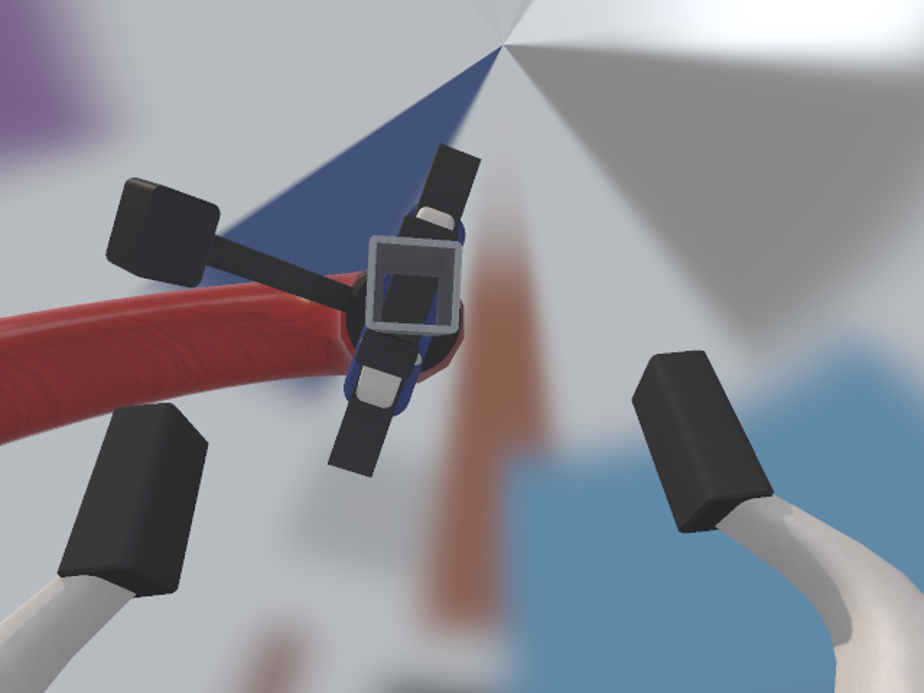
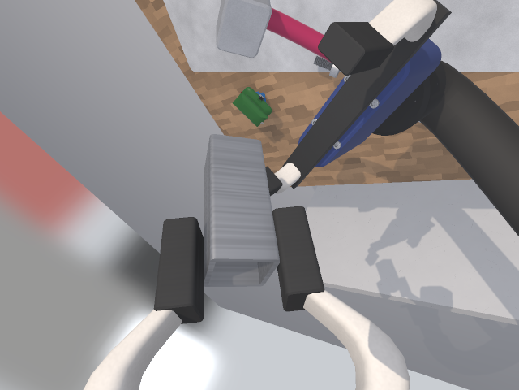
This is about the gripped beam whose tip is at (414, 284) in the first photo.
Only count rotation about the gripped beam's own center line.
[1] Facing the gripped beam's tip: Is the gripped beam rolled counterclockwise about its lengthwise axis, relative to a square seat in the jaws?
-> yes
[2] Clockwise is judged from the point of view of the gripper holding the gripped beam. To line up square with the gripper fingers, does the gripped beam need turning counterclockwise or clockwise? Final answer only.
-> counterclockwise
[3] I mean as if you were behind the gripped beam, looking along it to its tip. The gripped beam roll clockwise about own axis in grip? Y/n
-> yes
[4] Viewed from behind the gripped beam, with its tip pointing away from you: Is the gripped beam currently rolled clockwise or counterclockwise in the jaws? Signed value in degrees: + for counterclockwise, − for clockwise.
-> -16
